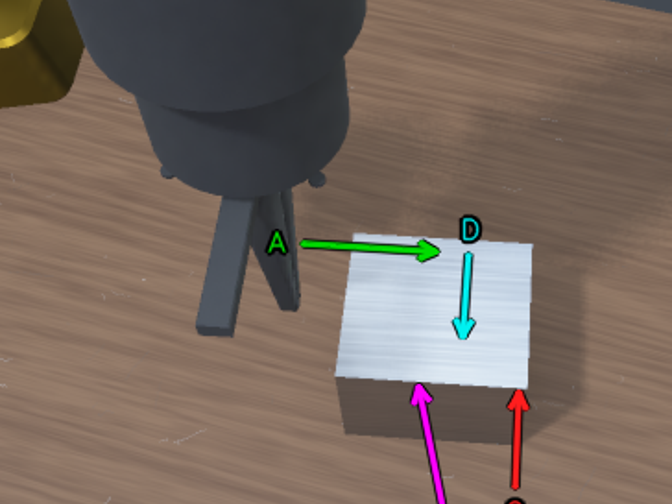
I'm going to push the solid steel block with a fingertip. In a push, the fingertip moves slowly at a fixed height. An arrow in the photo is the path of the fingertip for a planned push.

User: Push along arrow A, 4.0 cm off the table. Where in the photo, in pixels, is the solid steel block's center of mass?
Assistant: (436, 340)

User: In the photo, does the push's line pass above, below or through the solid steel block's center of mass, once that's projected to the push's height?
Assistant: Above it

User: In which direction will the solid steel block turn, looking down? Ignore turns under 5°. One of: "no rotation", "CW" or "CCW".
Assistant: CW
